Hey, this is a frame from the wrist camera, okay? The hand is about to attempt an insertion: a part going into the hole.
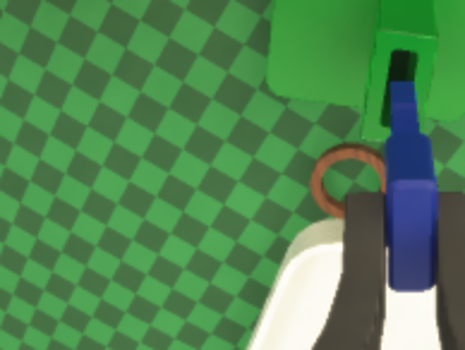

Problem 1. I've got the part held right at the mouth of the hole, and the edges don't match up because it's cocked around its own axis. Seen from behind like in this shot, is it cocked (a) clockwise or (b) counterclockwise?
b

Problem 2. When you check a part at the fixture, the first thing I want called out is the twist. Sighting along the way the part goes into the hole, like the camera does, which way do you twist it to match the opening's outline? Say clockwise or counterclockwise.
clockwise

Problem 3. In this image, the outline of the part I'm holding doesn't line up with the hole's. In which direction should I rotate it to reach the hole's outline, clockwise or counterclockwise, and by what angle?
Clockwise, 9°.

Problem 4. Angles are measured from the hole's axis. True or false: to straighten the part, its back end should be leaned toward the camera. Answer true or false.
true

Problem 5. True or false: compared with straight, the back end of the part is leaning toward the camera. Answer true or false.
false

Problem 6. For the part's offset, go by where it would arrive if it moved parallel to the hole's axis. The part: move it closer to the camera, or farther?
Closer

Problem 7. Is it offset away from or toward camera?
Away

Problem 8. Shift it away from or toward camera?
Toward

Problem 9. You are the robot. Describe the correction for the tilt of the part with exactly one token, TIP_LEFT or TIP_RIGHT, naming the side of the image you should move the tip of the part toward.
TIP_RIGHT
